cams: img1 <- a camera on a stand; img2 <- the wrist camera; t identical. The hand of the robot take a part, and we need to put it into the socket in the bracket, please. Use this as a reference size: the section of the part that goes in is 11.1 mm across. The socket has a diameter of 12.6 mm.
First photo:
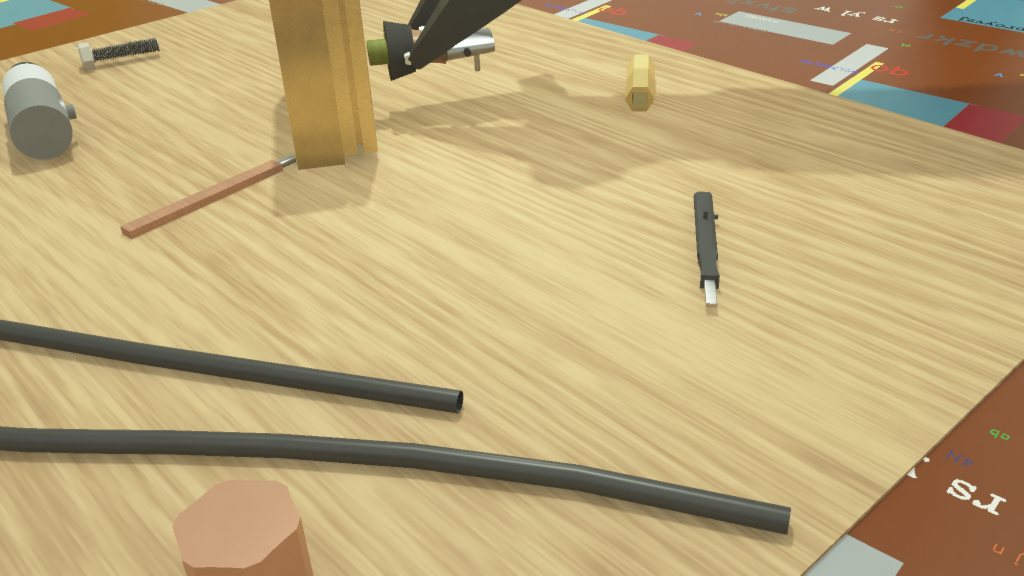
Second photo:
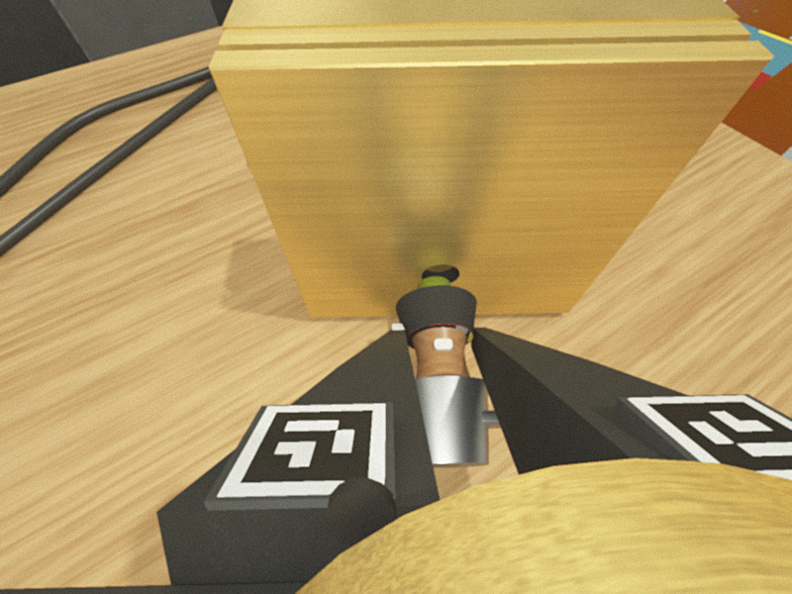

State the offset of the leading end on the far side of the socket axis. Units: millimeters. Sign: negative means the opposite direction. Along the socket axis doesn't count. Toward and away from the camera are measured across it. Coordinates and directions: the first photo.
-1
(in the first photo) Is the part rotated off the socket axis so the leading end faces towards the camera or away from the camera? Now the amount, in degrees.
0°
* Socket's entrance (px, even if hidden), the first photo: (361, 47)
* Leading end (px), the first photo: (368, 53)
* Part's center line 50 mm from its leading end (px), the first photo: (479, 41)
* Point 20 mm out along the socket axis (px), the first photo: (407, 42)
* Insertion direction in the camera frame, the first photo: [-0.98, 0.14, -0.15]
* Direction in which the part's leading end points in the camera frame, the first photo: [-0.98, 0.14, -0.15]
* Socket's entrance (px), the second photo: (440, 275)
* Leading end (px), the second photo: (433, 285)
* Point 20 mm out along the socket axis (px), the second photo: (446, 330)
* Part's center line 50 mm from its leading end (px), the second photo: (448, 444)
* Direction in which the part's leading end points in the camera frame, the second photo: [-0.02, -0.85, 0.53]
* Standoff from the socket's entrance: 2 mm
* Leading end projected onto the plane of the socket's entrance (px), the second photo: (433, 279)
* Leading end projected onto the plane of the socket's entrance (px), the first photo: (362, 53)
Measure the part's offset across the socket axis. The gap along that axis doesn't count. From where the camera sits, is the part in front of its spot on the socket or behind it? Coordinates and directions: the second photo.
behind
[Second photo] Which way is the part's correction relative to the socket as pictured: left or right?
Right
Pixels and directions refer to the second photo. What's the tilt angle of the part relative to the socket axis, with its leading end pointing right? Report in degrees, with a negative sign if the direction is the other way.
0
